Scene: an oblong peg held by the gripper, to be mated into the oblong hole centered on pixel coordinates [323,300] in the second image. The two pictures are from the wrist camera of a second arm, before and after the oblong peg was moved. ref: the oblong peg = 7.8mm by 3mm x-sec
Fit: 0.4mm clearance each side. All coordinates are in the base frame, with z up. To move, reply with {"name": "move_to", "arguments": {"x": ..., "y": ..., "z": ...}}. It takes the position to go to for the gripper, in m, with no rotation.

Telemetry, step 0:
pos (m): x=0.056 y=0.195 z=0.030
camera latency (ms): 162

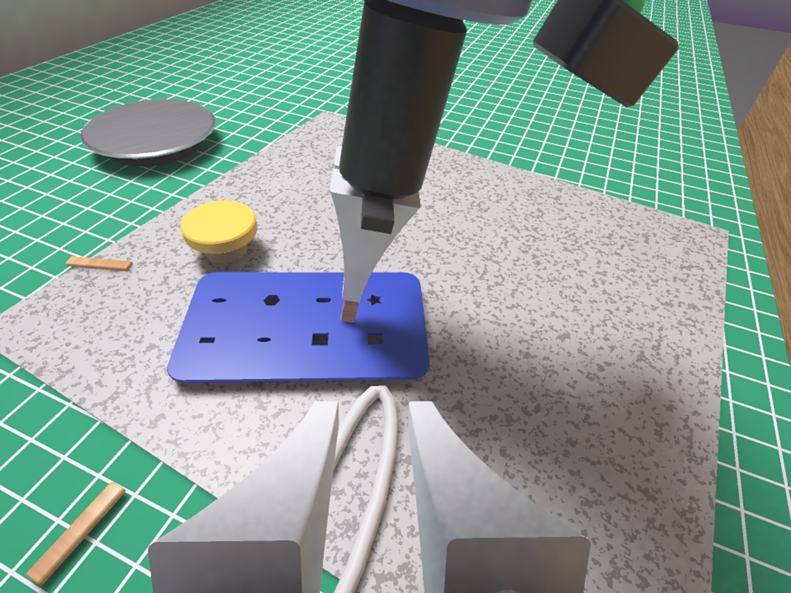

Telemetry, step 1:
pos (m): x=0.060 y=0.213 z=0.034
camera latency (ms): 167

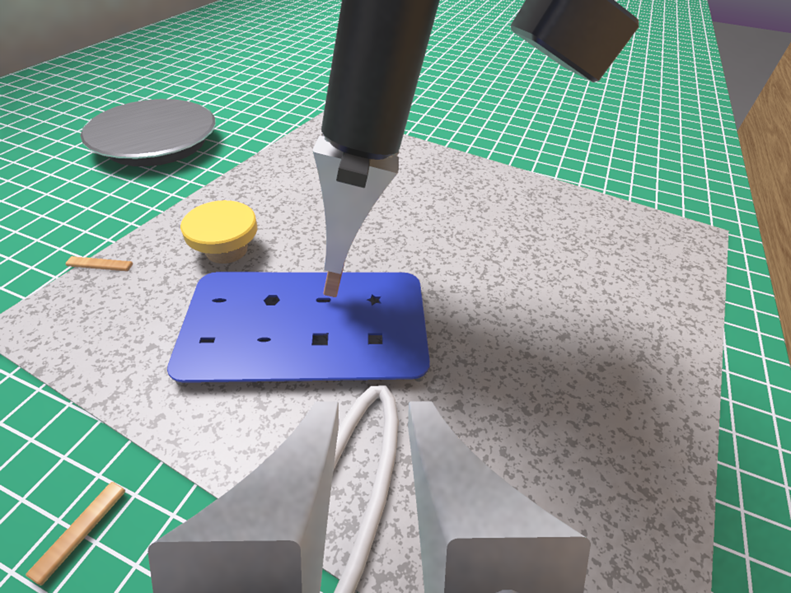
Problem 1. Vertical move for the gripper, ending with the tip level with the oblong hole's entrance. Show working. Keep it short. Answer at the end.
Now at x=0.060 y=0.213 z=0.034
Move by x=0.000 y=0.000 z=-0.005
x: 0.060 + 0.000 = 0.060
y: 0.213 + 0.000 = 0.213
z: 0.034 - 0.005 = 0.029
Answer: {"name": "move_to", "arguments": {"x": 0.060, "y": 0.213, "z": 0.029}}
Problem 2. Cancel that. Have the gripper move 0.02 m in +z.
{"name": "move_to", "arguments": {"x": 0.060, "y": 0.213, "z": 0.054}}
